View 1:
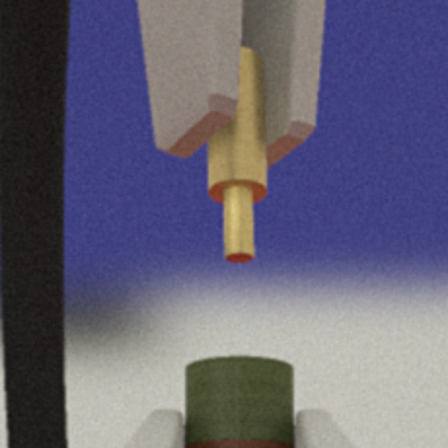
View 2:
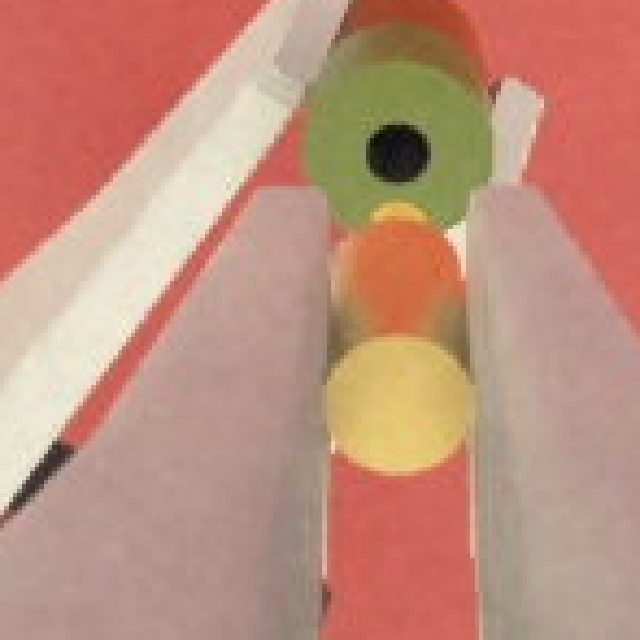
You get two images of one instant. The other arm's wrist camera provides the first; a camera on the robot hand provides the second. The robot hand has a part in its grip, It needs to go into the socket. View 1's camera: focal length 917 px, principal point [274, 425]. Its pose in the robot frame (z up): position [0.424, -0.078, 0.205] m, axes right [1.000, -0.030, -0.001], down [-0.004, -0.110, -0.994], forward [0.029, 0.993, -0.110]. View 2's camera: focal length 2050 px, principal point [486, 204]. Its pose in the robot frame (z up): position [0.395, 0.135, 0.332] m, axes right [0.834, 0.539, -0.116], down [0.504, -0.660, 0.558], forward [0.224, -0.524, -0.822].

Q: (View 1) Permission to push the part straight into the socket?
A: No. Tilt the part's back end 2 degrees nearer to the camera, pivoting on its tip. Then push it straight in.
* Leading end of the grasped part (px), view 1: [239, 258]
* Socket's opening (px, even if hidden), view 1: [239, 369]
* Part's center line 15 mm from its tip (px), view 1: [237, 161]
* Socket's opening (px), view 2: [397, 153]
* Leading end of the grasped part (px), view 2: [397, 228]
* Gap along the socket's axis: 16.2 mm
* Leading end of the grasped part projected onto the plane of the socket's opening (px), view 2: [398, 153]
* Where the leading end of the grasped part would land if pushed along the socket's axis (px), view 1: [239, 369]
